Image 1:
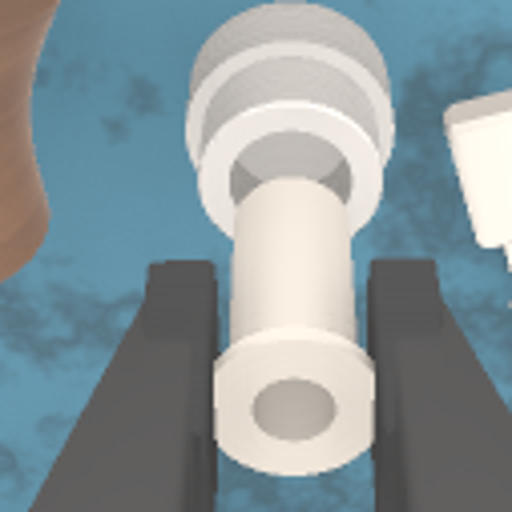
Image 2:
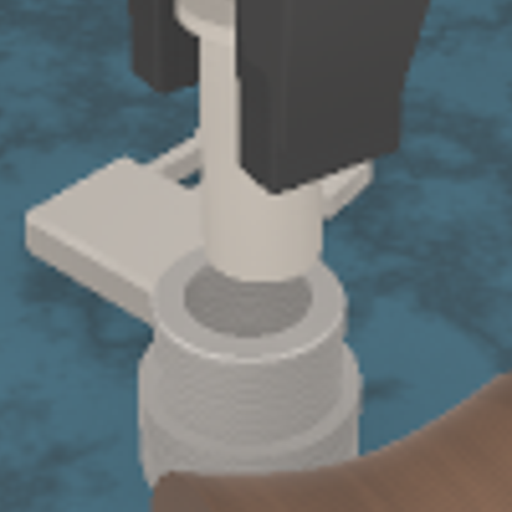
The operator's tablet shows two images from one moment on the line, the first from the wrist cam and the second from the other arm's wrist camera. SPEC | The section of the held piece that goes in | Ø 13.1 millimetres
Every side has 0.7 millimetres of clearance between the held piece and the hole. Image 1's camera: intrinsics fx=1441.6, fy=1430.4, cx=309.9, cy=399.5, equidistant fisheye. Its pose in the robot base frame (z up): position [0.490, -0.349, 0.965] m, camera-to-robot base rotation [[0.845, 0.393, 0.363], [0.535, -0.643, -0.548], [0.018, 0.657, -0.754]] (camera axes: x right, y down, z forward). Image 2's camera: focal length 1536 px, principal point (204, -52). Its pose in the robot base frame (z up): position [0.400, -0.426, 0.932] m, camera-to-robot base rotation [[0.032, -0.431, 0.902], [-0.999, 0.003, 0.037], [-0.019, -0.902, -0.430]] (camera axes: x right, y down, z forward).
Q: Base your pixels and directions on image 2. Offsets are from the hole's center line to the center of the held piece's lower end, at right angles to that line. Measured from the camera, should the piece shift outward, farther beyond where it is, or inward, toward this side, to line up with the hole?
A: Inward
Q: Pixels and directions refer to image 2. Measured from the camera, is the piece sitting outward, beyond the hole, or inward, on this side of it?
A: Outward
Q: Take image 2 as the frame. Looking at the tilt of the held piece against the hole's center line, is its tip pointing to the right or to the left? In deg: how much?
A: 0 degrees
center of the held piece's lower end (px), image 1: (291, 225)
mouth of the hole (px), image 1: (290, 183)
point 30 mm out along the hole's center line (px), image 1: (292, 343)
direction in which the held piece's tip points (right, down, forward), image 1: [-0.02, -0.66, 0.75]
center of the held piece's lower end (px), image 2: (262, 246)
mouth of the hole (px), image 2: (248, 295)
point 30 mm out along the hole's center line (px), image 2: (246, 62)
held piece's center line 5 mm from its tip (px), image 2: (262, 208)
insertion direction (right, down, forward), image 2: [0.02, 0.90, 0.43]
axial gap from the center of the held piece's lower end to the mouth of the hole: 5.9 mm
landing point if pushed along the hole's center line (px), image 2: (262, 289)
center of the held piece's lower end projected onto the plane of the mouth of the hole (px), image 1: (291, 197)
